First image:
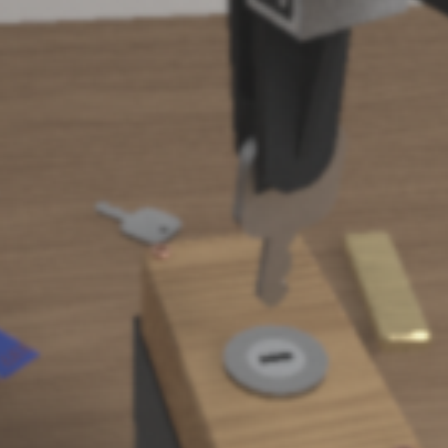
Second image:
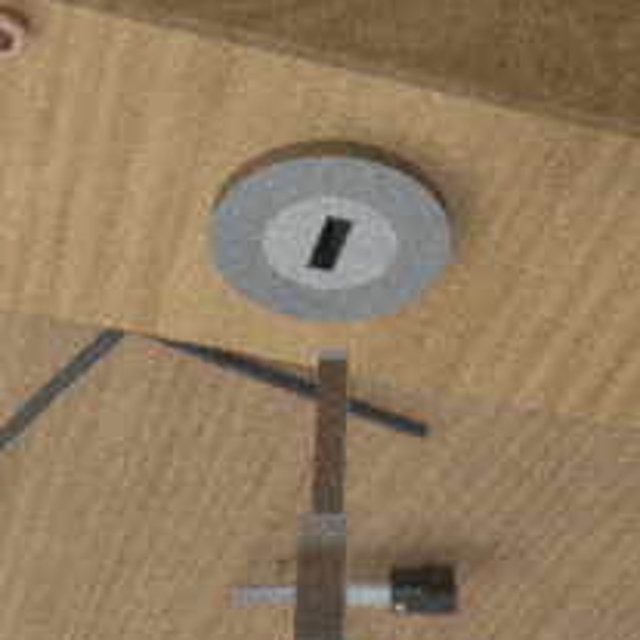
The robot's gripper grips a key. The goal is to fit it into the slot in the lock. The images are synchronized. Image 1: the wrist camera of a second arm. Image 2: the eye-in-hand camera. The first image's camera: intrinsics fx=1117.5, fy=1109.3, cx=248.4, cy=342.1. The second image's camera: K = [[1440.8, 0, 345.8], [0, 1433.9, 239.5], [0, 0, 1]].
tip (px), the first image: [270, 303]
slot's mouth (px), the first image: [276, 357]
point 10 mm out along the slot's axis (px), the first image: [279, 325]
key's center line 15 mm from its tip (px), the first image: [278, 249]
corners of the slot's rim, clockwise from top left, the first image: [258, 356], [290, 351], [294, 359], [261, 364]
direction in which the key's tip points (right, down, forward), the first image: [-0.11, 0.77, 0.62]
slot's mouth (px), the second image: [329, 244]
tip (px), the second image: [334, 357]
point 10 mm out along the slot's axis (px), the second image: [327, 318]
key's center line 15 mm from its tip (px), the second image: [329, 497]
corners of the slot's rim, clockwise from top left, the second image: [327, 215], [354, 220], [332, 272], [305, 266]
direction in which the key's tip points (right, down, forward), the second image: [0.03, -0.76, 0.64]
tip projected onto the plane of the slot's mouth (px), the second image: [337, 227]
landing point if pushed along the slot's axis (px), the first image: [265, 359]
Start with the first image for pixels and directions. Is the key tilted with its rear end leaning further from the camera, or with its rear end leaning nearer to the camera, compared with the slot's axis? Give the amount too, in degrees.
1 degree further
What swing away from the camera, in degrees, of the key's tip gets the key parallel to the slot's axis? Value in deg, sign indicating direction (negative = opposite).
1
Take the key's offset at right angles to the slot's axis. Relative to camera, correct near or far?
Far
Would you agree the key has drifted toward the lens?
Yes
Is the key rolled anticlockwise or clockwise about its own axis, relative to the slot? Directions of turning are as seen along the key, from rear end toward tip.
anticlockwise
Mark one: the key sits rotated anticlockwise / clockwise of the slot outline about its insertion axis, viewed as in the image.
anticlockwise
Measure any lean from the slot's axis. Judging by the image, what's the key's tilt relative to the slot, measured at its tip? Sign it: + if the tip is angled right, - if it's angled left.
-3°
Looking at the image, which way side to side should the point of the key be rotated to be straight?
Right
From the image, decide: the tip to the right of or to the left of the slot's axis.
left
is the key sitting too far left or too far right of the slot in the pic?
too far left
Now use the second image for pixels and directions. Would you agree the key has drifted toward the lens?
Yes
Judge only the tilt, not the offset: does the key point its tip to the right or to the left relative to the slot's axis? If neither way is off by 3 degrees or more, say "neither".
neither
